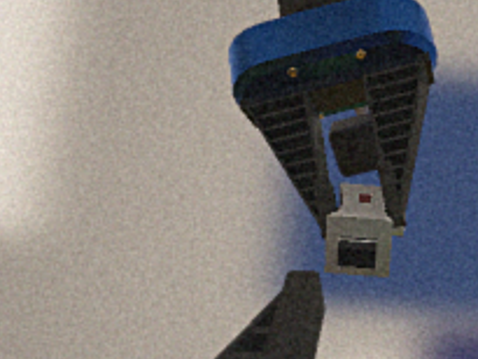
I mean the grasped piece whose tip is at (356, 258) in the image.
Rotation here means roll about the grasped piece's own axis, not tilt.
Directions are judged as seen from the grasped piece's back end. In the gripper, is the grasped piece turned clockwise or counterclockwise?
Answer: Counterclockwise
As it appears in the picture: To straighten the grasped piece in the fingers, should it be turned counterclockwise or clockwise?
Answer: Counterclockwise
